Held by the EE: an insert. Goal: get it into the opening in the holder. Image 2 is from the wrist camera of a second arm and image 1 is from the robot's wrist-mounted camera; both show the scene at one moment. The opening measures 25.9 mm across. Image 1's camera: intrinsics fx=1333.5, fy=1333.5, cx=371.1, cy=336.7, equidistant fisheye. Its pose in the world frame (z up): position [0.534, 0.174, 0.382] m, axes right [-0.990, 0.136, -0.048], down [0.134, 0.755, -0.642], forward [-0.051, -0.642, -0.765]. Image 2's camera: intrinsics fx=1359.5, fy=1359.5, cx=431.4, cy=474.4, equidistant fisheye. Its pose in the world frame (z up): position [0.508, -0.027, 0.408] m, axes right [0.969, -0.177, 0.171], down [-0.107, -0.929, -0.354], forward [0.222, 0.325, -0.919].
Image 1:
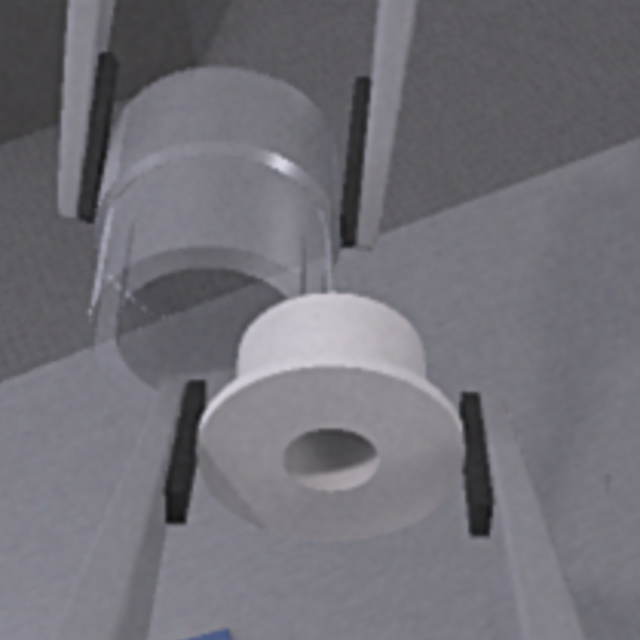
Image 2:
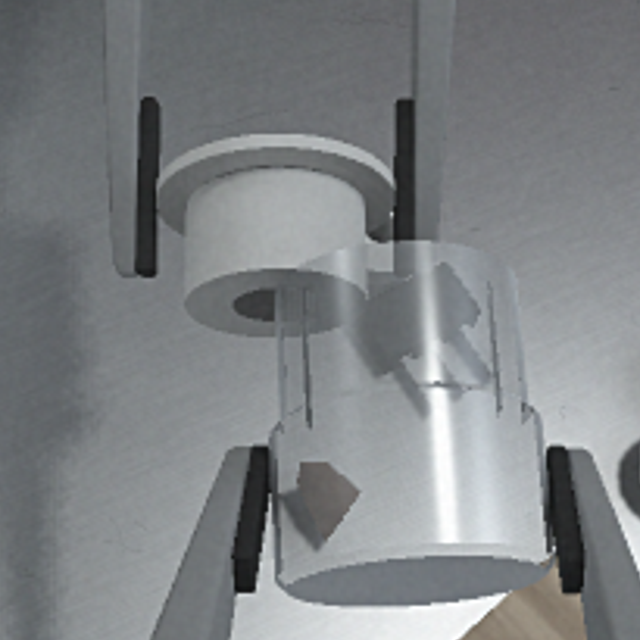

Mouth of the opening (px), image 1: [210, 338]
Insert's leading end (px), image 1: [331, 362]
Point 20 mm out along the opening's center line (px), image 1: [203, 452]
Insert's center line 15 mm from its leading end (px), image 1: [330, 445]
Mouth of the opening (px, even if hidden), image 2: [395, 292]
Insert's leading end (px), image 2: [276, 305]
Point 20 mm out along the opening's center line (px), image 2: [386, 163]
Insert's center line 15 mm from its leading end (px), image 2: [275, 208]
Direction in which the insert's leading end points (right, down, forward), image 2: [0.05, 0.97, -0.26]
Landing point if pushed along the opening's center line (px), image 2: [276, 308]
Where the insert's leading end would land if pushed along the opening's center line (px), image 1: [331, 359]
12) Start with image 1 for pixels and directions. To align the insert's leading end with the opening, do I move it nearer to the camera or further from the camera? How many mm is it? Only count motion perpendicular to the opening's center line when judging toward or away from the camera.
Nearer, 3.5 mm
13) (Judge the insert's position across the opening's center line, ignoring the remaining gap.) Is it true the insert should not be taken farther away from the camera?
Yes
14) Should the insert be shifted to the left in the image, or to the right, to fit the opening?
It should be shifted to the left.
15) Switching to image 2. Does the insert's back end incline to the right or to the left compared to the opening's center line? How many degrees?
Right, 1°
